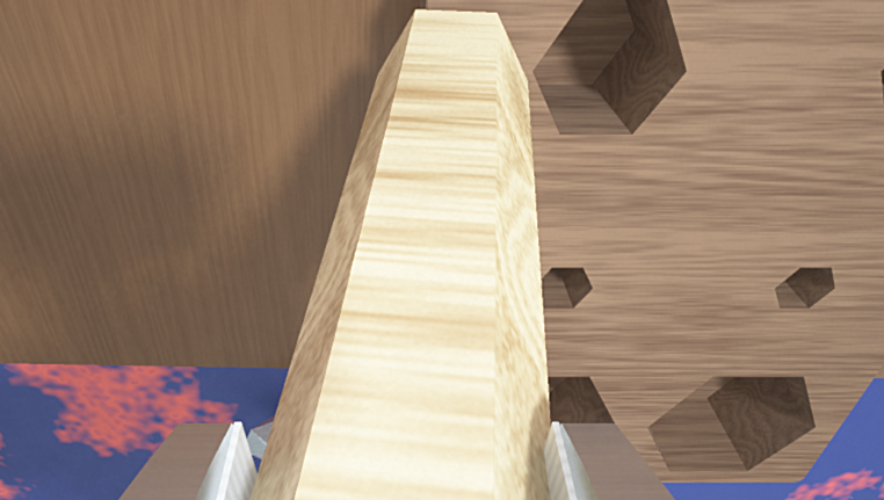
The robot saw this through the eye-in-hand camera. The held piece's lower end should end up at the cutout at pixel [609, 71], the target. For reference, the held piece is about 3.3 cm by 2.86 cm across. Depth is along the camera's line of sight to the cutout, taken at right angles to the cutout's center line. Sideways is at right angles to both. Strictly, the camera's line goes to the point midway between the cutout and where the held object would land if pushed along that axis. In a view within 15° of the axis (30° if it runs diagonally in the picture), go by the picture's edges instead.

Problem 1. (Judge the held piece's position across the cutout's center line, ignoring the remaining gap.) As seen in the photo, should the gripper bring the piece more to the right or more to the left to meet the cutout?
It should bring it more to the right.
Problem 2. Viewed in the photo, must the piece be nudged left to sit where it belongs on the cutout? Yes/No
No
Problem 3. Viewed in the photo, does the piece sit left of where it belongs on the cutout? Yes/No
Yes
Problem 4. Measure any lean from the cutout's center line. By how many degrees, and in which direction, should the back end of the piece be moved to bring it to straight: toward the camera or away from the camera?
3°, toward the camera
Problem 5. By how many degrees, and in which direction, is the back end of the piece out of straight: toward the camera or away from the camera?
3°, away from the camera
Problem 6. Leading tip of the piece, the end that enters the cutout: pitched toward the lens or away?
Toward the lens
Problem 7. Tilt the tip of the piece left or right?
Left
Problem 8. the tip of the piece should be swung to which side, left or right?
left
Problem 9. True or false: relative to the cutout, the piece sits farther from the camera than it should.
False
